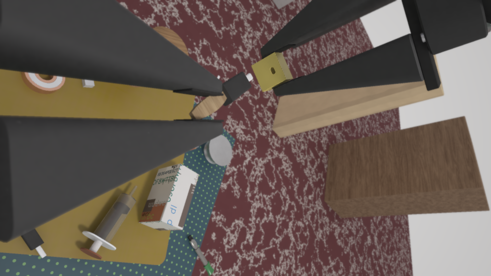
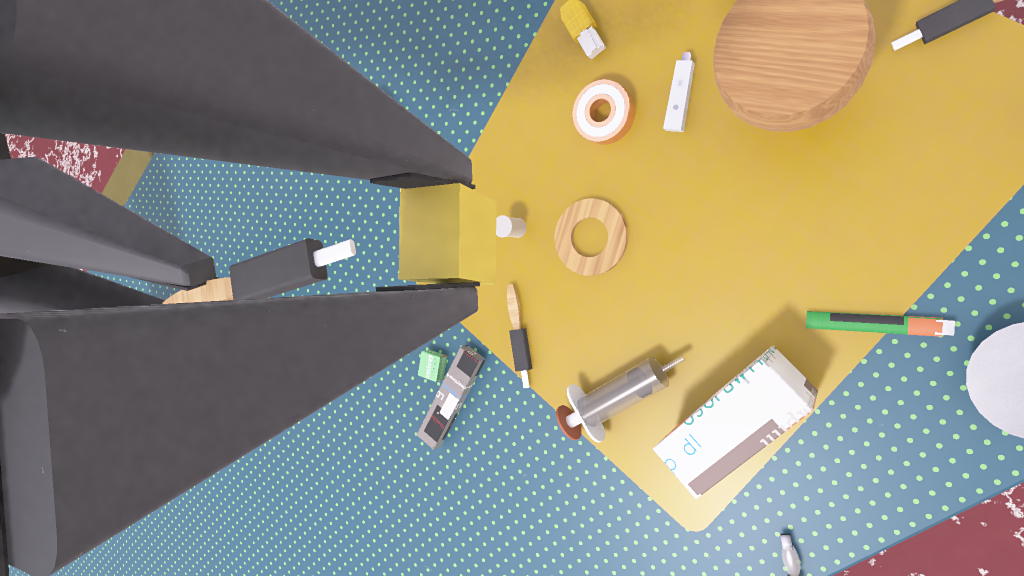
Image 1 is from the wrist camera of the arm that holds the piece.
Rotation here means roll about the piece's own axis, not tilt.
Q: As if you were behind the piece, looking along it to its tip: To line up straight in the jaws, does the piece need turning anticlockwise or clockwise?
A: clockwise
